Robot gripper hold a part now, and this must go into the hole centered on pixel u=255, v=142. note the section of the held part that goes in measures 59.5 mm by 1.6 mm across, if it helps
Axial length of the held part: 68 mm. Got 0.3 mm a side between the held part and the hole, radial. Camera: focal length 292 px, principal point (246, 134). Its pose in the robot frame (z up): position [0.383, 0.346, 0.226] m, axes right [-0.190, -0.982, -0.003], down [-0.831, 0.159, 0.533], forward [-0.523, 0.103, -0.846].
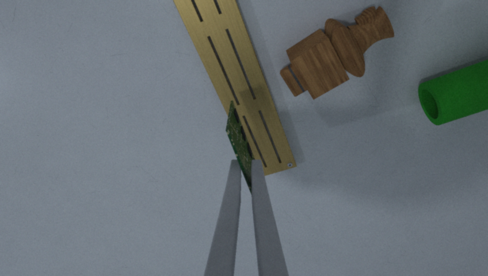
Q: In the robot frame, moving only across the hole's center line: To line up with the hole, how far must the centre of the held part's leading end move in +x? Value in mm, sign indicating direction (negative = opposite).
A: -26.6

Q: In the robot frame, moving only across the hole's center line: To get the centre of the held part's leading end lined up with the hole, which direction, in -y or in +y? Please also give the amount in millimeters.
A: -y, 4.3 mm

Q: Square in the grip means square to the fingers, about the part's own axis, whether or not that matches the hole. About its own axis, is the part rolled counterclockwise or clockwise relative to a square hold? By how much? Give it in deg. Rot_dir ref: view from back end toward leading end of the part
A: Counterclockwise, 19°

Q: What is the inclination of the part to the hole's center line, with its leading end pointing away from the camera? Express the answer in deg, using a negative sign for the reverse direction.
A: 12

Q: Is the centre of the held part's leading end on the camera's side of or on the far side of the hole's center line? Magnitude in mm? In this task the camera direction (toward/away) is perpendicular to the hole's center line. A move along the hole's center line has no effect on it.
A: Camera's side, 25.5 mm

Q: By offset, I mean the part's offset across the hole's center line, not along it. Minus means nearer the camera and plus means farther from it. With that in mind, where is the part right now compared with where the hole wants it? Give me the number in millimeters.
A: -25.5 mm

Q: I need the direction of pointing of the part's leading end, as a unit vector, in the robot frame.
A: [-0.20, 0.05, -0.98]

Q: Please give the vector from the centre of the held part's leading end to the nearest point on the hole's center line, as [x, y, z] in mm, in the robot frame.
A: [-26.6, -4.3, 0.0]

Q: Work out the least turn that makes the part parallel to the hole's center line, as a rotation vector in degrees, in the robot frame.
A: [-3, -12, 0]
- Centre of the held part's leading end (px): (245, 135)
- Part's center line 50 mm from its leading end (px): (245, 163)
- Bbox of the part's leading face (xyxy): [231, 101, 257, 167]
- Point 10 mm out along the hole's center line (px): (255, 149)
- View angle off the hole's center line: 34°
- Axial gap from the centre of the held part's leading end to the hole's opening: 27.3 mm
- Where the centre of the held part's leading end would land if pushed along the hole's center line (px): (245, 118)
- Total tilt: 12°
